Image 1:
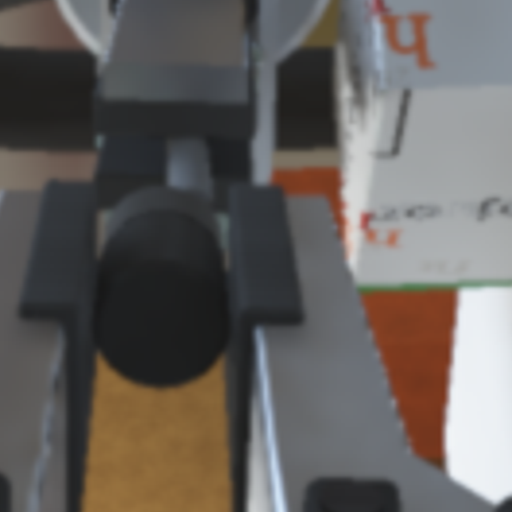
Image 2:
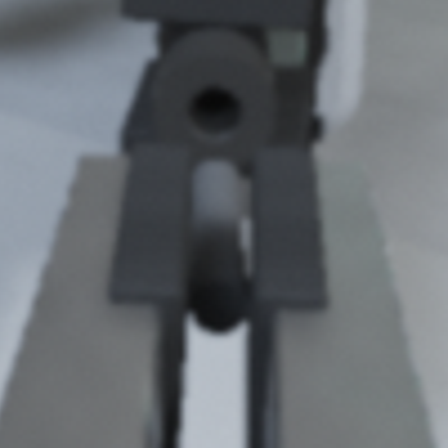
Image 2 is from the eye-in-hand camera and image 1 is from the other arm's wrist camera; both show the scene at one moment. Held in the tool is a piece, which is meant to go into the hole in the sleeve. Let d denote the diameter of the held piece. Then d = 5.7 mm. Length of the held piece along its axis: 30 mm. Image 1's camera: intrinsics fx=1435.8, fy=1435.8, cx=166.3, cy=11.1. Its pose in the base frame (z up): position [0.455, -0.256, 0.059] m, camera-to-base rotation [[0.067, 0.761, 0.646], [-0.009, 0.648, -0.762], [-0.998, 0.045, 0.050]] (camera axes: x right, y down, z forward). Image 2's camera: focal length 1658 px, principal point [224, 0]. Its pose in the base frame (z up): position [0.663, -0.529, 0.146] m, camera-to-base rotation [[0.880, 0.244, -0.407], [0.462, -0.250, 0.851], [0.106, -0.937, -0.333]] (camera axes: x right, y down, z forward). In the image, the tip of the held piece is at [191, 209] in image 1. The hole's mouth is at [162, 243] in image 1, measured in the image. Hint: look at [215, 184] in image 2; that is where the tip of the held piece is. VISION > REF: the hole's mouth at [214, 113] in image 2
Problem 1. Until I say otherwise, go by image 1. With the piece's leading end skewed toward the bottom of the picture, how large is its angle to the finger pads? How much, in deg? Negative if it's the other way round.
-1.6
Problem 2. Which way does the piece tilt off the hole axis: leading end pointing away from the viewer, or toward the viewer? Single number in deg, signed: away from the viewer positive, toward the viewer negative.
0.0
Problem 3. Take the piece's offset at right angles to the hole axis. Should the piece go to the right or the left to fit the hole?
It should go to the left.
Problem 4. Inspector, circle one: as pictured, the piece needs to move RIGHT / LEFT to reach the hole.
Left
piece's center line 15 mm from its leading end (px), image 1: [188, 172]
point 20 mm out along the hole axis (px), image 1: [163, 188]
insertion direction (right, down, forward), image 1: [0.00, 0.21, -0.98]
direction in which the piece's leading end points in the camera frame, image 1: [0.01, 0.21, -0.98]
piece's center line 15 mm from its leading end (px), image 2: [217, 242]
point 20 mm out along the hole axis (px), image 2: [216, 183]
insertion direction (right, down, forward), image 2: [-0.02, -0.30, 0.95]
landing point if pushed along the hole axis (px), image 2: [214, 142]
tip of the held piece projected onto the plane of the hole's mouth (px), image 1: [193, 244]
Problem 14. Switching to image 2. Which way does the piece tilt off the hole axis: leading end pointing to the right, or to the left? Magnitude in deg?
0.1° left
